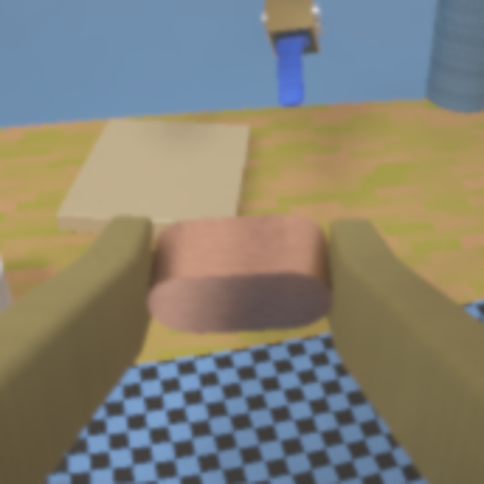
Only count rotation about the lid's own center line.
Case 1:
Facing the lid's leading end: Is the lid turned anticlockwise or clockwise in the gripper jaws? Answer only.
clockwise
